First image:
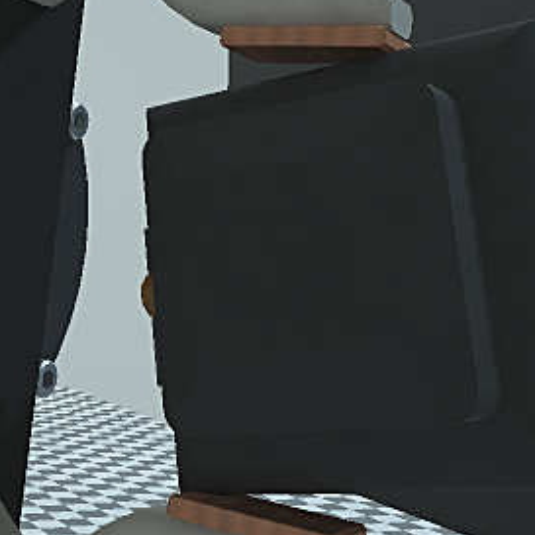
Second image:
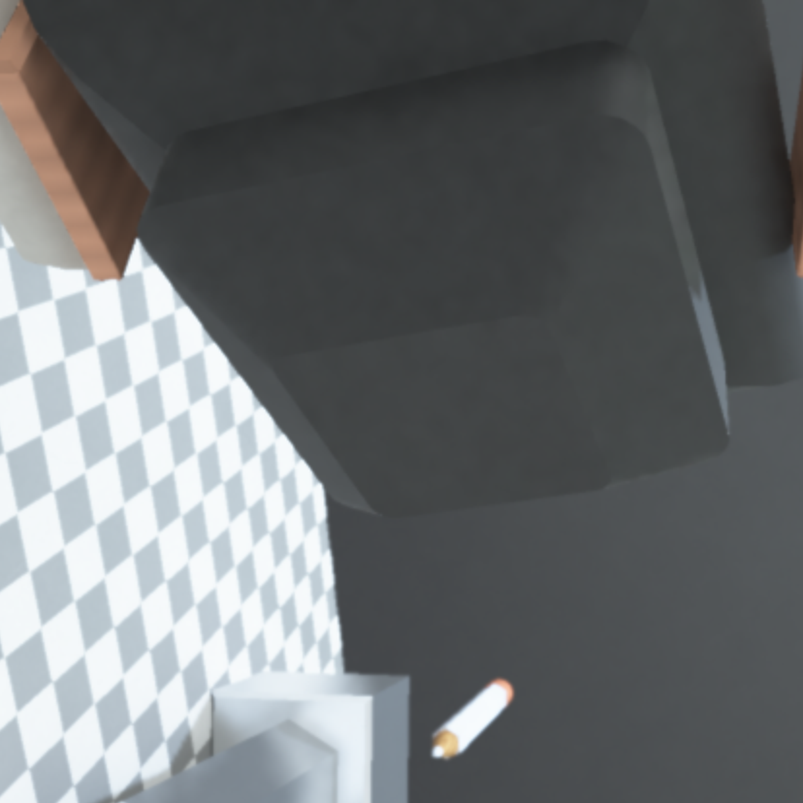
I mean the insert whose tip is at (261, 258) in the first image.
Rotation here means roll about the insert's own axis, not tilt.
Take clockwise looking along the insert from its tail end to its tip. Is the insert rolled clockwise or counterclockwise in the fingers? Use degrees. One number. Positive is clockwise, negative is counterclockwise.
13.4
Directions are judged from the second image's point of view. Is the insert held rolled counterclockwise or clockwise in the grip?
Counterclockwise
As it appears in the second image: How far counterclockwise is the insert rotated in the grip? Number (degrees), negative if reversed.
13.4
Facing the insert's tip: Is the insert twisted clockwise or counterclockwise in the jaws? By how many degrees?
Counterclockwise, 13.4°
